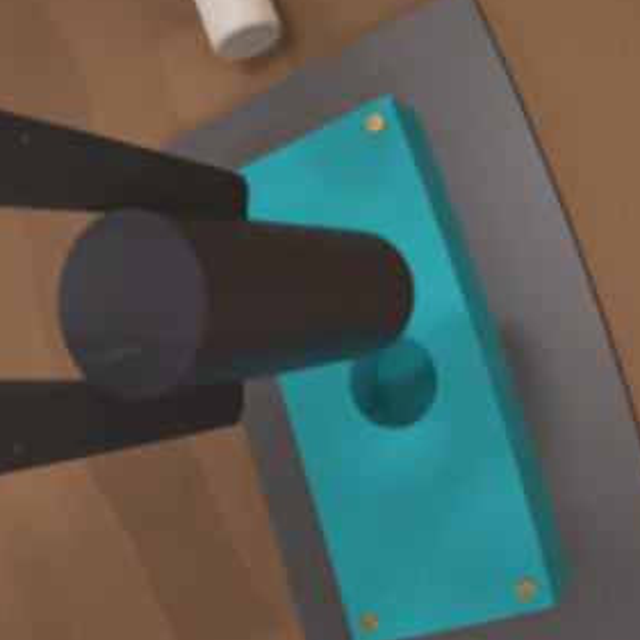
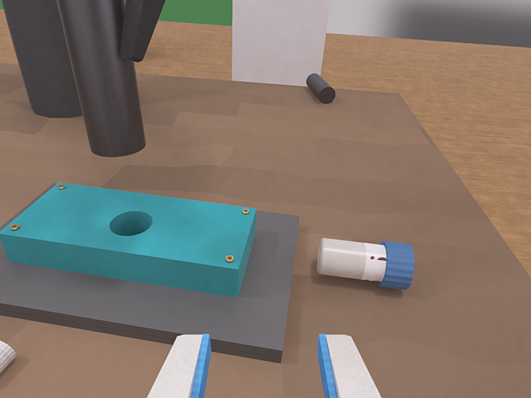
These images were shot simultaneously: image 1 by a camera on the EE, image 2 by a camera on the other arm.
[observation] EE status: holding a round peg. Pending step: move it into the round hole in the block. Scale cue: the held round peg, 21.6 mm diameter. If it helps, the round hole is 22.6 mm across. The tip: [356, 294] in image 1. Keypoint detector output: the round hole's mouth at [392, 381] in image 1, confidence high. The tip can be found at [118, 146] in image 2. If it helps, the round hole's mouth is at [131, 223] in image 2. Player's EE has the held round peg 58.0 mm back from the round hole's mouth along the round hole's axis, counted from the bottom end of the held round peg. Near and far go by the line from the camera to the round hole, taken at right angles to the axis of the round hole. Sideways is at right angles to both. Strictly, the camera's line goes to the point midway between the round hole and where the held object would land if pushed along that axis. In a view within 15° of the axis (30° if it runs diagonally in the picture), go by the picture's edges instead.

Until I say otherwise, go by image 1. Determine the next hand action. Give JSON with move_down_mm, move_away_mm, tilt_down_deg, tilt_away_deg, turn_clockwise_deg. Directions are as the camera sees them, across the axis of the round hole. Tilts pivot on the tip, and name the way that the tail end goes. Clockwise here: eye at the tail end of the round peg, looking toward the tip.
{"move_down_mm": 17.8, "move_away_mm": 17.5, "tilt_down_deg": -2, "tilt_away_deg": -1, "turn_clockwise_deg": 0}
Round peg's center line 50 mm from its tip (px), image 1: [182, 302]
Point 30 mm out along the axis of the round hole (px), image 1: [339, 391]
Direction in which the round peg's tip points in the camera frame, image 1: [0.59, -0.02, 0.80]
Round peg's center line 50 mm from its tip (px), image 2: [93, 11]
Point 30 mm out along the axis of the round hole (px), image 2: [123, 175]
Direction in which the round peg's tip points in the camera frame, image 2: [-0.03, 0.85, 0.52]
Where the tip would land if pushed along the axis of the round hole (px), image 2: [137, 251]
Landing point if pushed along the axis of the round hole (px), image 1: [456, 299]
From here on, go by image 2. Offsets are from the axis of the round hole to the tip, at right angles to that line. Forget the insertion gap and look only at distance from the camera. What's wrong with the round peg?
Too close to the camera.
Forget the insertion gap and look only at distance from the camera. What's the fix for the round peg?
Move it away from the camera.
